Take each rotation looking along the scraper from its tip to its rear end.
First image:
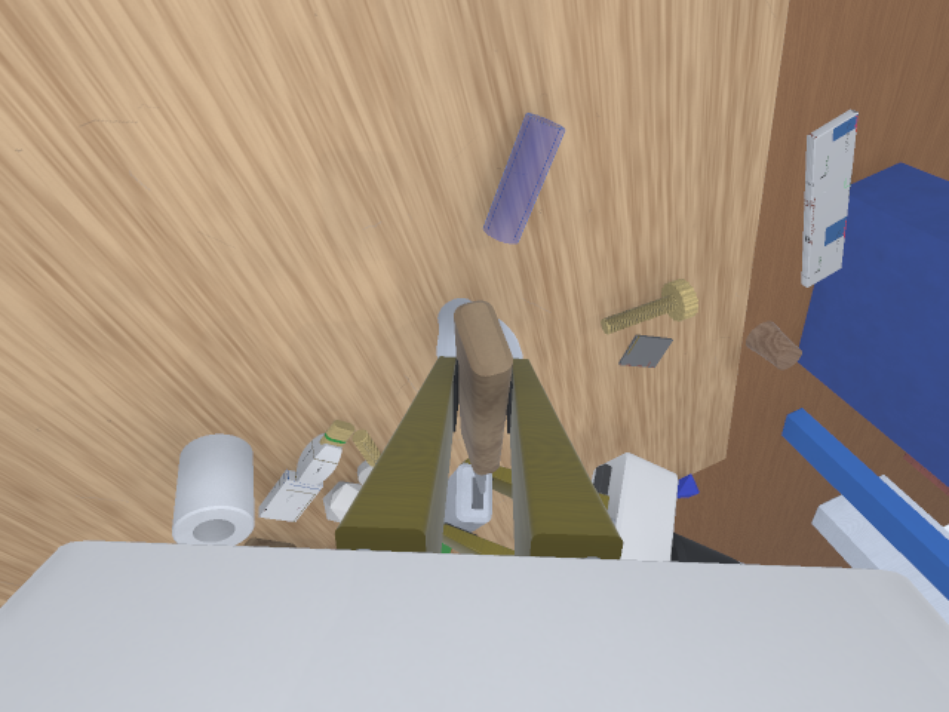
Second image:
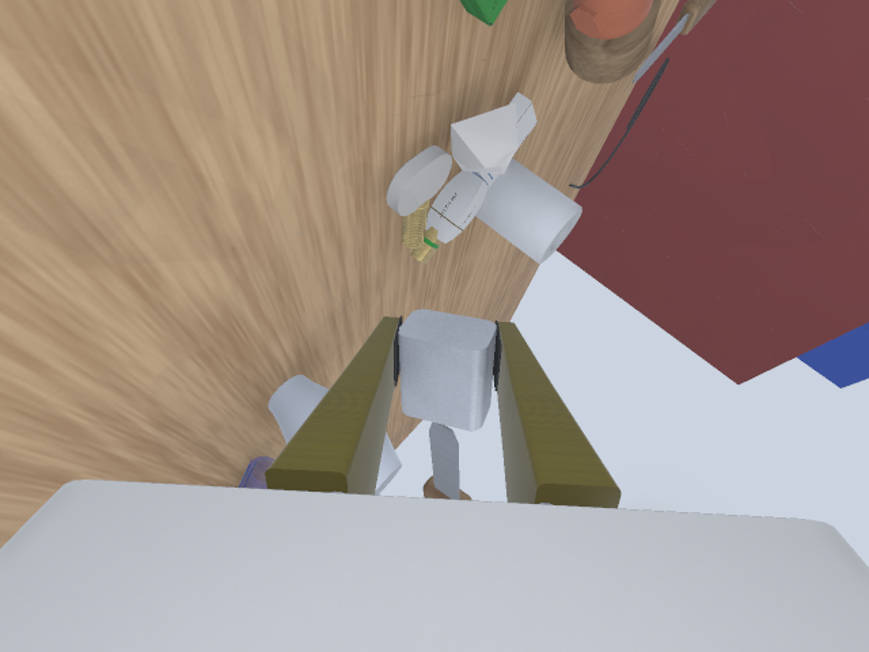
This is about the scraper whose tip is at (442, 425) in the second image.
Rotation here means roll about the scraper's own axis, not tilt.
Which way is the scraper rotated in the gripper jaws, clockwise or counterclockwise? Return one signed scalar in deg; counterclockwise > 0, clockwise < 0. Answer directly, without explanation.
-19
